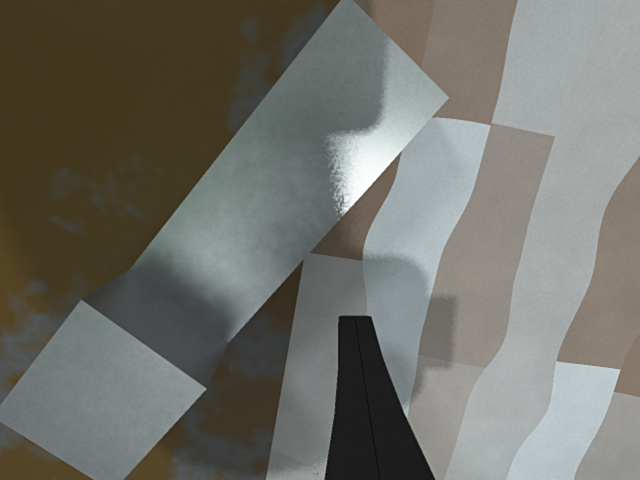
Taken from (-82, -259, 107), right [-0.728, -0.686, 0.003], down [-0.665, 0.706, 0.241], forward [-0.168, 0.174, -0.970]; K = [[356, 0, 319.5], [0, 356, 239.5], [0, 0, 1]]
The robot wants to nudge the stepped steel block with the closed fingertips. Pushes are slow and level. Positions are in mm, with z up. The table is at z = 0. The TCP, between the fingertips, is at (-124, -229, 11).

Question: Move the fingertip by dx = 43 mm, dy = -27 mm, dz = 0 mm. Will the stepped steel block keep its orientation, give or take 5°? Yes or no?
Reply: No
